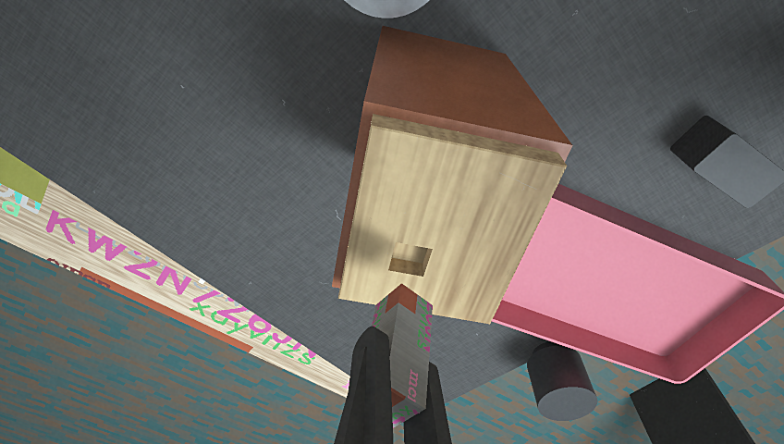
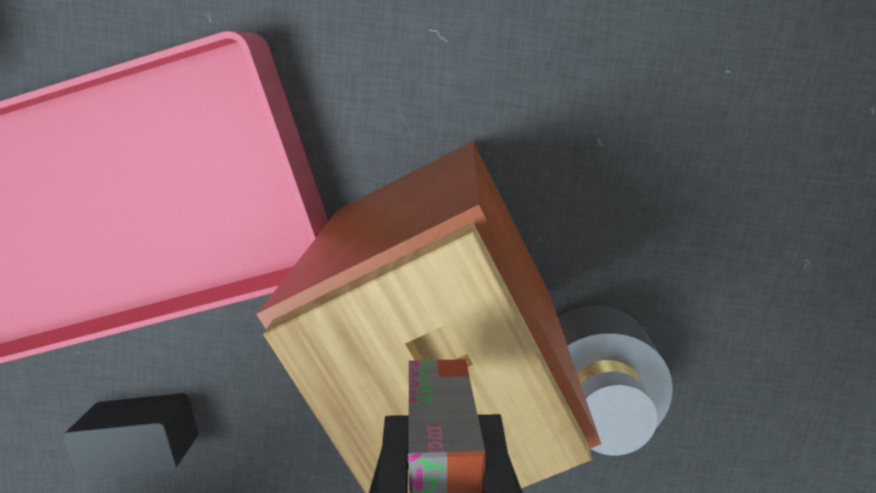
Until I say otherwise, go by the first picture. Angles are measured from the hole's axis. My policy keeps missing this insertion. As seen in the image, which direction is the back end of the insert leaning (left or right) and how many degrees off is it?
Left, 5.4 degrees
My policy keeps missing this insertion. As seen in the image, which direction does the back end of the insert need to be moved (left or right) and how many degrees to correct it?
Right, 5.4 degrees
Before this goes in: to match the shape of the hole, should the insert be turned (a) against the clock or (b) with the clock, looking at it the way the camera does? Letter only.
a
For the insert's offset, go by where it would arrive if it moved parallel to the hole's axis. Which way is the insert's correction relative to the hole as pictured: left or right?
Right
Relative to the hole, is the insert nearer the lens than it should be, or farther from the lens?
Farther
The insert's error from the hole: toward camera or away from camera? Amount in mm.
Away from camera, 1.7 mm.
